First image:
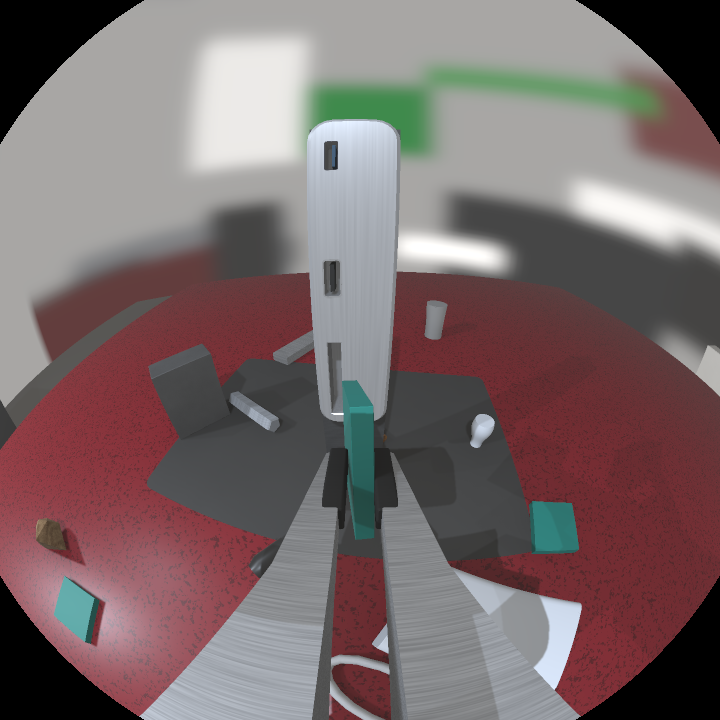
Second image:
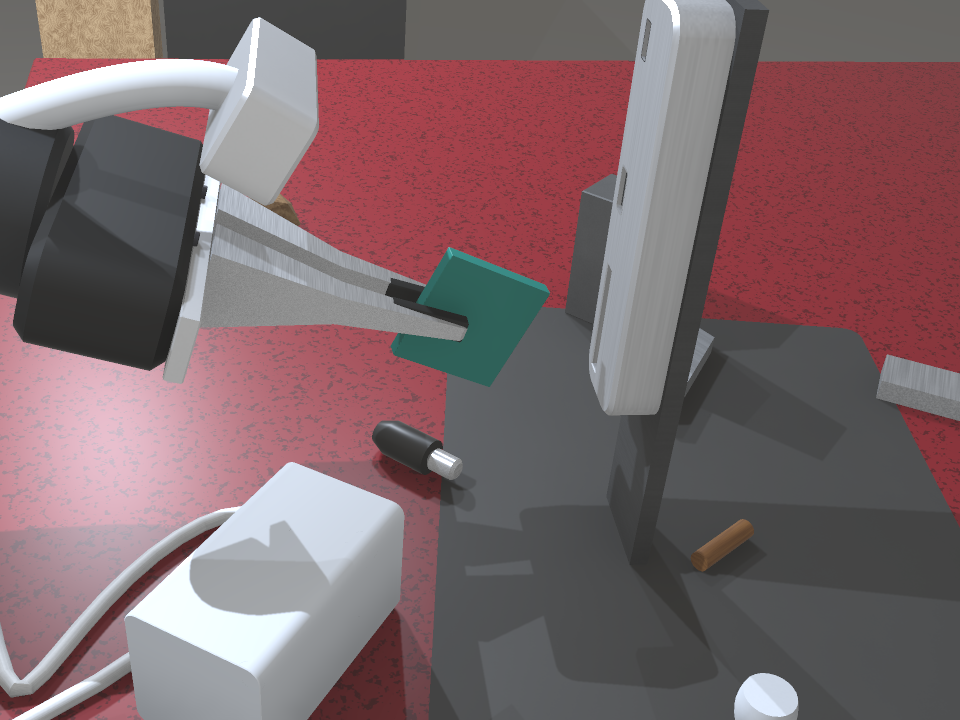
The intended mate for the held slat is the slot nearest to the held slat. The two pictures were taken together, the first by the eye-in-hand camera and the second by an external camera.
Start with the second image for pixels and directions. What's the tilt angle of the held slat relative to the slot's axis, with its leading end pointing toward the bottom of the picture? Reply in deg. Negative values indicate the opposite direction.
18
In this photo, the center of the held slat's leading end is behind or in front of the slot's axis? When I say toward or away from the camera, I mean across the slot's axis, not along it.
in front
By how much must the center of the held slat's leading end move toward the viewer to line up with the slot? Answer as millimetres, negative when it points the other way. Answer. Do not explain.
-6
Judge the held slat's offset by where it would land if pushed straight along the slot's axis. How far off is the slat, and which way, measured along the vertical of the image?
7 mm toward the bottom
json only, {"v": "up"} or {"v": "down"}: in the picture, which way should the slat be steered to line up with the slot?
{"v": "up"}
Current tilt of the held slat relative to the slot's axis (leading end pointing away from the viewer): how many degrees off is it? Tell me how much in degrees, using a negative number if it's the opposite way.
20
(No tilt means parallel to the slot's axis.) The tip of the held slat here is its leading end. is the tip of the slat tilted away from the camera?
yes
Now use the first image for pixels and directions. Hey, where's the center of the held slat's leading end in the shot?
[351, 431]
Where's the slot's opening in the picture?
[335, 381]
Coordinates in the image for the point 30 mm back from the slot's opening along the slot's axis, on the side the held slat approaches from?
[330, 422]
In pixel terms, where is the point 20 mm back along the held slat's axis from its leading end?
[355, 451]
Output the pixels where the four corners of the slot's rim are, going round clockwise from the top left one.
[327, 343], [340, 343], [343, 413], [332, 413]
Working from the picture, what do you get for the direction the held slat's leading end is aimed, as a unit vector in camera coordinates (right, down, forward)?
[-0.11, -0.08, 0.99]
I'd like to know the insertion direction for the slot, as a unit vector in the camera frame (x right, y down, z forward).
[0.00, -0.50, 0.86]
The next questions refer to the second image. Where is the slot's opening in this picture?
[601, 318]
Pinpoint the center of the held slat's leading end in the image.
[517, 337]
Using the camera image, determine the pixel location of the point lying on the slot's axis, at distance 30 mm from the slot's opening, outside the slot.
[522, 319]
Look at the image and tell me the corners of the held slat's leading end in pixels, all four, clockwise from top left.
[545, 285], [550, 293], [489, 387], [486, 378]
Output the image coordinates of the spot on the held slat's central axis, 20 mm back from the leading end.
[471, 320]
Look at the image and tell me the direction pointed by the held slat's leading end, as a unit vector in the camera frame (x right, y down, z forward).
[0.84, 0.29, 0.46]
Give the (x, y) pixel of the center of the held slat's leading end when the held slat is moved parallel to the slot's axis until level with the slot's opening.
[605, 336]
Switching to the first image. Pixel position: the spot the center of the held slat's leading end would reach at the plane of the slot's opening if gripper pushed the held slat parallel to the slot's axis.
[352, 385]
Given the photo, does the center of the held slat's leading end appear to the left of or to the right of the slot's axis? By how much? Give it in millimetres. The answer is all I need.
right, 9 mm
